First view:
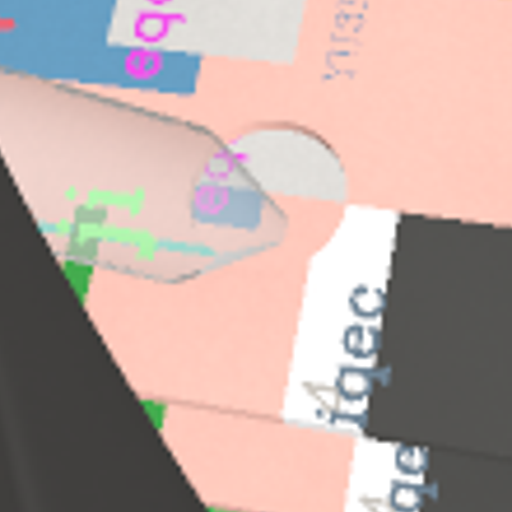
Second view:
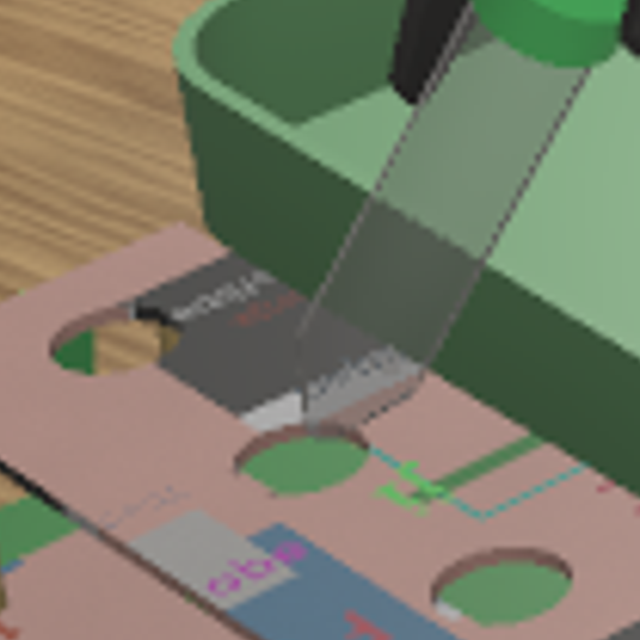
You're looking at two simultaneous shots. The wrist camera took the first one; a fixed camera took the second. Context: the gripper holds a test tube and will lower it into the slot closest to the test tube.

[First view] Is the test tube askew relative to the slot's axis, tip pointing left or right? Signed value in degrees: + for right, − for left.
32
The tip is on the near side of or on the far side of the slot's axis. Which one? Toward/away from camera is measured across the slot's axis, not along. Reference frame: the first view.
near side
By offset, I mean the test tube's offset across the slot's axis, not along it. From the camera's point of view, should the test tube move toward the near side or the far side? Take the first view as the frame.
Toward the far side.
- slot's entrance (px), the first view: [267, 193]
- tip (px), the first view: [273, 227]
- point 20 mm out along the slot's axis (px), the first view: [222, 93]
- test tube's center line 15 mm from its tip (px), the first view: [152, 195]
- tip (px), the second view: [319, 431]
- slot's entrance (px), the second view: [300, 458]
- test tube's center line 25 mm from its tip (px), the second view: [404, 272]
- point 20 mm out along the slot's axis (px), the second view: [271, 290]
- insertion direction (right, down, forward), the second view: [0.07, 0.84, 0.53]
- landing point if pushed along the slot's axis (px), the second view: [321, 440]
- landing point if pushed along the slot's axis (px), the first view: [275, 232]
